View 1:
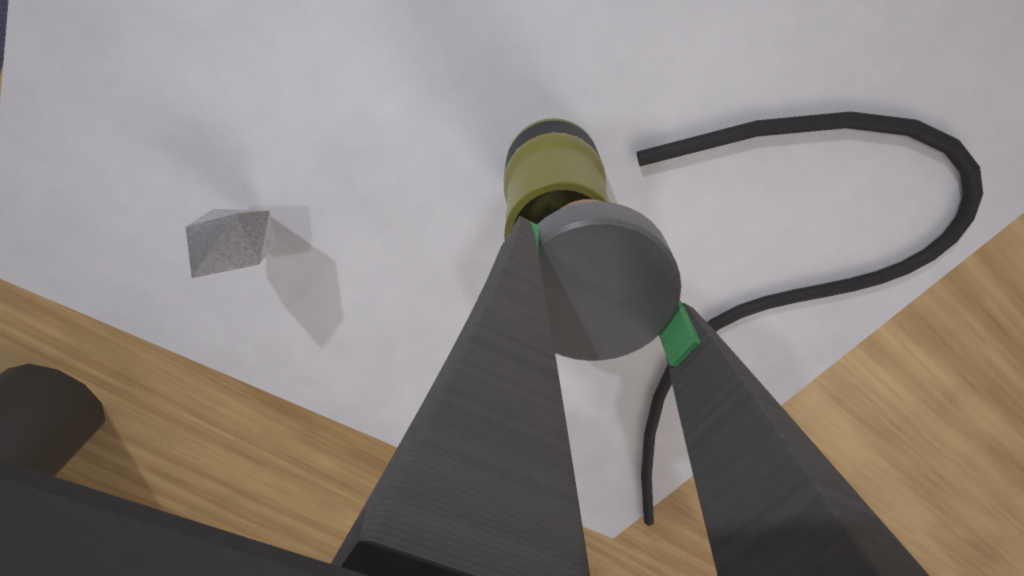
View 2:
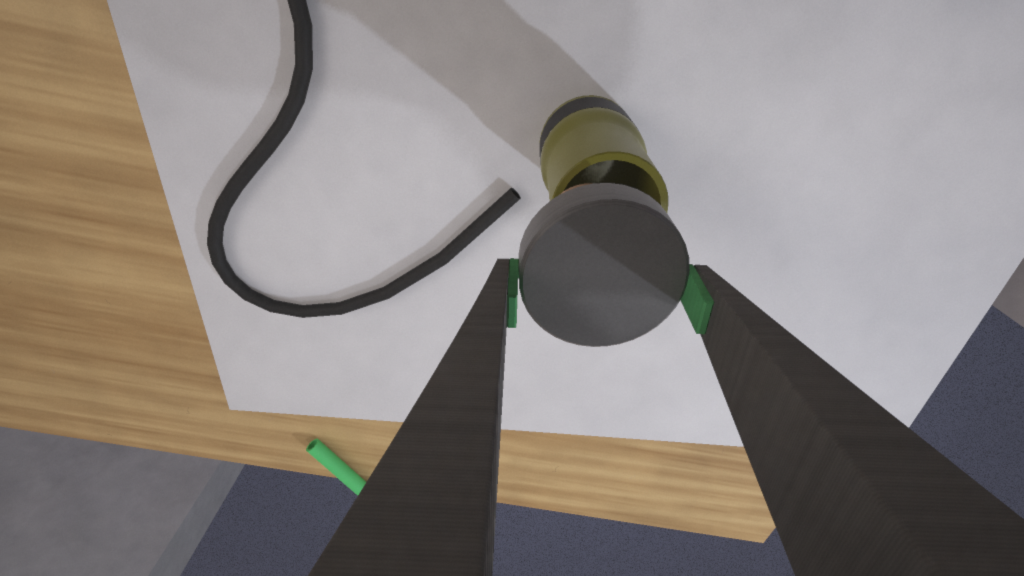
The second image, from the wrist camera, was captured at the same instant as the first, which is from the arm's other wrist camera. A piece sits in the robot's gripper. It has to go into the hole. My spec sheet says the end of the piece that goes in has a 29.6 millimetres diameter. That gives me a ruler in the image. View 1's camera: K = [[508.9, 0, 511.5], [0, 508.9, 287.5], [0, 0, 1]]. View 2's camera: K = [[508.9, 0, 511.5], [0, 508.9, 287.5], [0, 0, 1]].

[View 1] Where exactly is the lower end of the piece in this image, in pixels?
(586, 238)

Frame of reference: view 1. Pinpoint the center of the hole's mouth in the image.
(560, 236)

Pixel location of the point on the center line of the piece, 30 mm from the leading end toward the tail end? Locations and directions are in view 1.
(594, 289)

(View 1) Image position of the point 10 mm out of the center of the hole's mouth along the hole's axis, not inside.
(562, 251)

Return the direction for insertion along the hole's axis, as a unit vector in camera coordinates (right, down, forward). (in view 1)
[0.03, -0.52, 0.85]

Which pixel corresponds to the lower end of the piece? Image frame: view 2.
(586, 223)

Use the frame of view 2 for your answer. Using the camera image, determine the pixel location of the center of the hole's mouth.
(609, 209)

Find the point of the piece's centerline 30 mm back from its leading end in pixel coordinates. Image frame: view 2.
(601, 273)

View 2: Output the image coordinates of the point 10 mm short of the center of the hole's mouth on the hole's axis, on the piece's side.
(614, 223)

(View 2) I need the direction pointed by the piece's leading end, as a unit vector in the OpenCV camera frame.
[0.00, -0.52, 0.86]

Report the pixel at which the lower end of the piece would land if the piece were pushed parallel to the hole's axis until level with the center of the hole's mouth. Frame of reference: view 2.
(586, 221)

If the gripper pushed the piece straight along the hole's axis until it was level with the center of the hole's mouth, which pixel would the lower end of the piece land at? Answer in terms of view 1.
(585, 235)

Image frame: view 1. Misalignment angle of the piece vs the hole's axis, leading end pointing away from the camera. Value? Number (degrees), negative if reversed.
0.8
